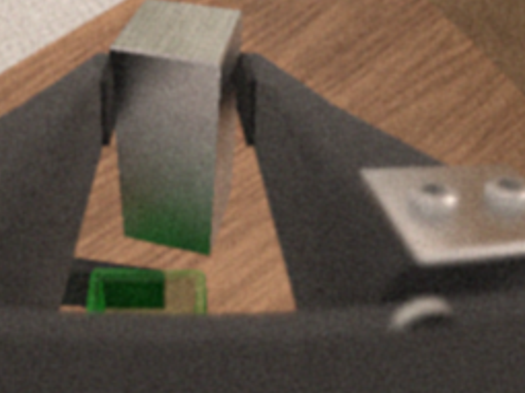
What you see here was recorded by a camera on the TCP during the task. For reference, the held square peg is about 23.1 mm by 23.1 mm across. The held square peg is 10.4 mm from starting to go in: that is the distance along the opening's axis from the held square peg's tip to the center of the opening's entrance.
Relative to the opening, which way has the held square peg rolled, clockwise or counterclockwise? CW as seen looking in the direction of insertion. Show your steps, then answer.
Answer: Across its tip, its midline runs from (140, 208) to (218, 225)
Matched to the opening, that would run from (138, 216) to (219, 217)
So it's rolled about 16° clockwise
So: clockwise

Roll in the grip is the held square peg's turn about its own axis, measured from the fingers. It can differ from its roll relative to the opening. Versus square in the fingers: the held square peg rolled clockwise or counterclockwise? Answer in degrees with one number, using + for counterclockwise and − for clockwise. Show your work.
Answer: Across its tip, its midline runs from (140, 208) to (218, 225)
Square in the fingers, that would run from (138, 216) to (219, 217)
So it's rolled about 16° clockwise
So: -16

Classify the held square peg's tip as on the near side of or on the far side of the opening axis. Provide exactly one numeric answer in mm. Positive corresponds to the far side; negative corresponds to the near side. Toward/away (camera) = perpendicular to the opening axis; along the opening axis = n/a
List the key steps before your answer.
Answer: Tip at (179, 217), opening at (146, 315)
Gap along the axis ≈ 10.4 mm
Pushed straight in, it lands at (179, 242)
Its miss has a component of 72.7 px to the far side
Scale that way ≈ 2.93 px/mm
Offset = 72.7 / 2.93 = 24.8 mm
So: 24.8

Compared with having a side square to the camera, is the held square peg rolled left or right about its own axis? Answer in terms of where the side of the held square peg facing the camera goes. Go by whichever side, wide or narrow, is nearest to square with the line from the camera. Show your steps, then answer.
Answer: Across its tip, its midline runs from (140, 208) to (218, 225)
Square to the camera, that would run from (138, 216) to (219, 217)
So it's rolled about 16° left
So: left
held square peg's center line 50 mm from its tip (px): (179, 59)
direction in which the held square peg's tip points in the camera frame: [0.00, 0.83, 0.55]
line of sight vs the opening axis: 34°
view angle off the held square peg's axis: 43°
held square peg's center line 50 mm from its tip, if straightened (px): (178, 59)
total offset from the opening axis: 26.5 mm
